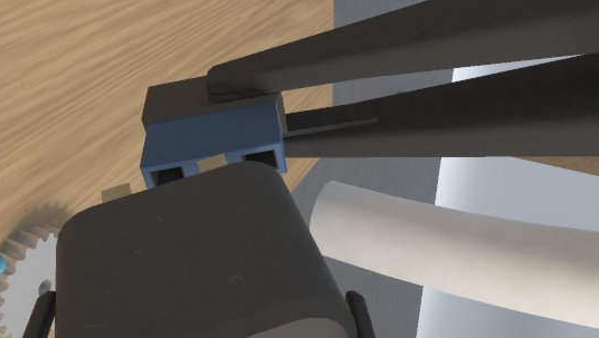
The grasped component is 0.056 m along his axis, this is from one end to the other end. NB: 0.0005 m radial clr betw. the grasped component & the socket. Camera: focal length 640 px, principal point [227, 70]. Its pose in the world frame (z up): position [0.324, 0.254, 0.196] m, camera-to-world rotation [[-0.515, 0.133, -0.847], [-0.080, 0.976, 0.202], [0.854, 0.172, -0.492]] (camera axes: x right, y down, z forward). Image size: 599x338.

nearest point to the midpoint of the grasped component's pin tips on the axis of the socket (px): [213, 185]
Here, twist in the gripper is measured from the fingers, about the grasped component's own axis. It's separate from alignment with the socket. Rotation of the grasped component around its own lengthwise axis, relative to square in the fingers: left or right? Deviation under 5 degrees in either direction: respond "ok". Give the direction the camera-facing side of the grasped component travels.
left
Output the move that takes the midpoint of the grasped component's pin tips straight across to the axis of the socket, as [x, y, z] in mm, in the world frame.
[-6.2, 1.2, 9.1]
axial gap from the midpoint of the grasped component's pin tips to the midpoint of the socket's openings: 5.5 mm
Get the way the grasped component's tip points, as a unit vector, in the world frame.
[-0.68, -0.24, -0.70]
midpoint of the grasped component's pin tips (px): [164, 177]
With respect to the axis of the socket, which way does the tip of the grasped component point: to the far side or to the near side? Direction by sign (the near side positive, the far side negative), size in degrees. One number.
-2
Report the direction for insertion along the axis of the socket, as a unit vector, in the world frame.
[-0.81, -0.28, -0.52]
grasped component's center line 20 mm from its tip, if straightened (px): [156, 239]
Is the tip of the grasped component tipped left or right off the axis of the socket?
left
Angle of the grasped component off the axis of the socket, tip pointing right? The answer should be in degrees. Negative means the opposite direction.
-13
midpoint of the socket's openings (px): [213, 170]
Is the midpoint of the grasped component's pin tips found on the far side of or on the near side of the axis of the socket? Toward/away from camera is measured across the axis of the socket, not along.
near side
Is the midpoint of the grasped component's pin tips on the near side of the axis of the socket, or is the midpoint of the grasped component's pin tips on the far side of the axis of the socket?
near side
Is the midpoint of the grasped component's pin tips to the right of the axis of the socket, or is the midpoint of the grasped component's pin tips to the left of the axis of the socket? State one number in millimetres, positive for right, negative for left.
-11.0
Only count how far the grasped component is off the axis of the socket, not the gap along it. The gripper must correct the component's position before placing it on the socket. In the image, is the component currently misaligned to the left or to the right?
To the left
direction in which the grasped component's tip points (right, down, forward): [-0.23, -0.44, 0.87]
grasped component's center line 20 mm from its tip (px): [179, 236]
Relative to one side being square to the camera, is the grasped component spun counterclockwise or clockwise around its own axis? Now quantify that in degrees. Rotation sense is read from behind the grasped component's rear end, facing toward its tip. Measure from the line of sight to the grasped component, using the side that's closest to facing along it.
3 degrees counterclockwise
